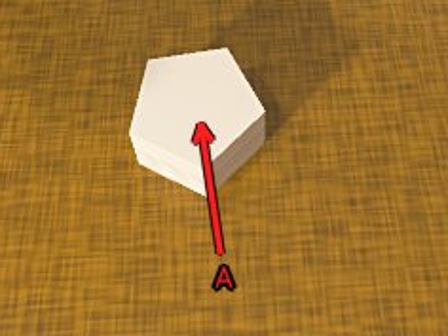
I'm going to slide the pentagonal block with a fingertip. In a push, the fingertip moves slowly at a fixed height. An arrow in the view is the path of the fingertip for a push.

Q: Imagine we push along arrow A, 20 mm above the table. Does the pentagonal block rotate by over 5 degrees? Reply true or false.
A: false
